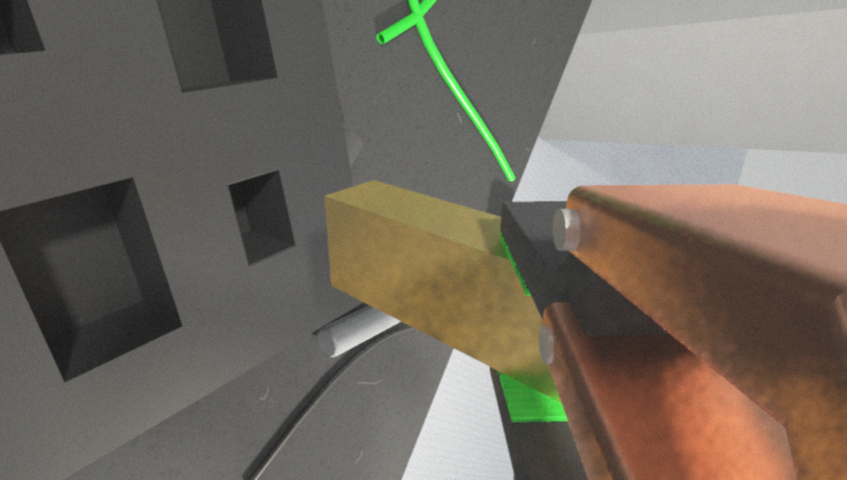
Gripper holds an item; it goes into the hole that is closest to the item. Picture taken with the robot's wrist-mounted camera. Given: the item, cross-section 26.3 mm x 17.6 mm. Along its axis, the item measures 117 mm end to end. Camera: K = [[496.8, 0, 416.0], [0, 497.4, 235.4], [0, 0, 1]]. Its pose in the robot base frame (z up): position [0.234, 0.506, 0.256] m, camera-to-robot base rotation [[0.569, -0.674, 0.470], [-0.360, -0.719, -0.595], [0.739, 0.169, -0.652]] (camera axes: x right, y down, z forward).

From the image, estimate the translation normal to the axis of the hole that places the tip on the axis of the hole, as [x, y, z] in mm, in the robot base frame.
[-3.9, 1.6, 0.0]
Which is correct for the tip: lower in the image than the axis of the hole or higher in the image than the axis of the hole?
Higher
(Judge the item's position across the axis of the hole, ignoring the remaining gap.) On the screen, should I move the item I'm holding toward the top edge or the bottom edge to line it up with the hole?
bottom
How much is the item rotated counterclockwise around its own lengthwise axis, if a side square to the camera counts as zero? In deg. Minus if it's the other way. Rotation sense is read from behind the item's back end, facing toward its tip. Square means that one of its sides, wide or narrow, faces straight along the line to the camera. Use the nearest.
+34
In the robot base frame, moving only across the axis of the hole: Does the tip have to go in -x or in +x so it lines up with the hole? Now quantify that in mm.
3.9 mm -x
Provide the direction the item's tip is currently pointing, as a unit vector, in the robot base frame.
[0.04, 0.11, -0.99]
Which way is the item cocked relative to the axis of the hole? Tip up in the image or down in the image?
Up
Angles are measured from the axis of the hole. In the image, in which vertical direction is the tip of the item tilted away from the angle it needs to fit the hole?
Up
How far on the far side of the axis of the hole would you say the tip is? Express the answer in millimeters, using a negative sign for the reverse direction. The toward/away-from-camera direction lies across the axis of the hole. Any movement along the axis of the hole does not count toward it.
+3.6
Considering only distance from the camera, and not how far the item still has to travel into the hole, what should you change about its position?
Move it closer to the camera
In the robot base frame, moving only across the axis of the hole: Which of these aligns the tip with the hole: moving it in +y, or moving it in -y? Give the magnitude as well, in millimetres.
1.6 mm +y
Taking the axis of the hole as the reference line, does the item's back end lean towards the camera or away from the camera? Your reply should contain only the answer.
Away
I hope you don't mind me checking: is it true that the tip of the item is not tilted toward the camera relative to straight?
No
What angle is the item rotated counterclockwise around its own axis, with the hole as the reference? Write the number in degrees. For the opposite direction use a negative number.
-3
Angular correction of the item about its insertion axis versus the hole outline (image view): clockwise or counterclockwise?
counterclockwise
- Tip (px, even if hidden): (349, 231)
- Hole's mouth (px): (264, 217)
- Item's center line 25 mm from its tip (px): (417, 258)
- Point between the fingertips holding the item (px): (532, 292)
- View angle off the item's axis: 46 deg
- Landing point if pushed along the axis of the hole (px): (276, 213)
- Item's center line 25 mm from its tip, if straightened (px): (415, 248)
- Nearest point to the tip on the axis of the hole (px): (338, 236)
